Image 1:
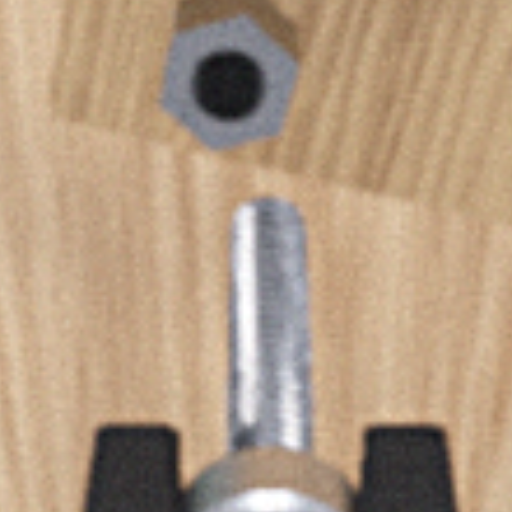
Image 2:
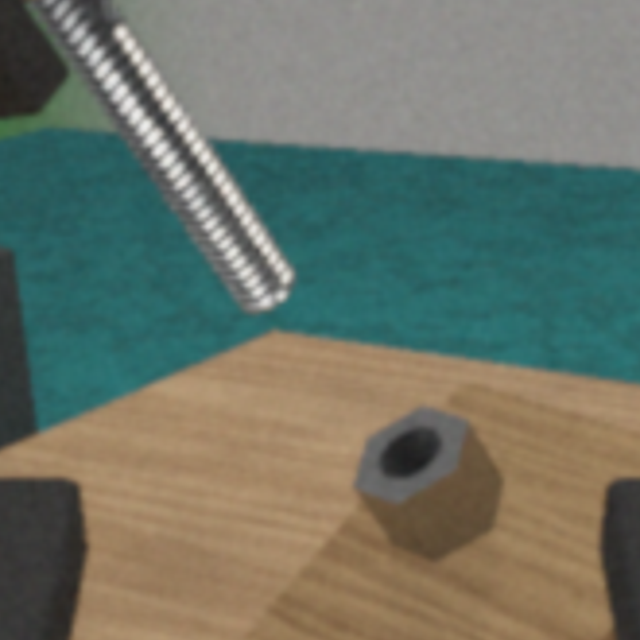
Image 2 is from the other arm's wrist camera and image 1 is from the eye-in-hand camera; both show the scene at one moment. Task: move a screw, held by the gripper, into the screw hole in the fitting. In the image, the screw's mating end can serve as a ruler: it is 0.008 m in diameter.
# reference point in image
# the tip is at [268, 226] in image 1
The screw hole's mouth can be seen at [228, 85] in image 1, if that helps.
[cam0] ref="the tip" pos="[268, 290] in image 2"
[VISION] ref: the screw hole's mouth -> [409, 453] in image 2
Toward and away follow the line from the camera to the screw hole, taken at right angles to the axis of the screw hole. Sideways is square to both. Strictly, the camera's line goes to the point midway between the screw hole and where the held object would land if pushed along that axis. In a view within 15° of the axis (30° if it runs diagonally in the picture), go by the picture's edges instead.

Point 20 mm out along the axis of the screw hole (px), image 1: [224, 159]
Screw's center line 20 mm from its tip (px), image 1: [269, 333]
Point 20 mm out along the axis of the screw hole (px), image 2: [344, 350]
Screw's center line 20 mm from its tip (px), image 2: [181, 164]
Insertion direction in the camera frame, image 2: [0.45, 0.61, 0.65]
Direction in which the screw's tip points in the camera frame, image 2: [0.46, 0.61, 0.64]
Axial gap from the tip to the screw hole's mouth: 36 mm
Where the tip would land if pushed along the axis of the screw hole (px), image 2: [394, 481]
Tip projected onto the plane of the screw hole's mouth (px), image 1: [269, 85]
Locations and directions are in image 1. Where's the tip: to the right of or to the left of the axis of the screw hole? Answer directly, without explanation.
Right
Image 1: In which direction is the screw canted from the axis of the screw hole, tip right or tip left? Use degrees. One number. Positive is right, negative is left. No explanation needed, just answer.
0
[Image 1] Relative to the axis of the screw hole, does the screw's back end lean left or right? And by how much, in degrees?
0 degrees
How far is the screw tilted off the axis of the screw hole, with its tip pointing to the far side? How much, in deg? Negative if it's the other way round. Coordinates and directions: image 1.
-1
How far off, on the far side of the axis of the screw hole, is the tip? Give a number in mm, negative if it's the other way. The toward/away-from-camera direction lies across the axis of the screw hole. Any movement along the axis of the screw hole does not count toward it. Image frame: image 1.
0
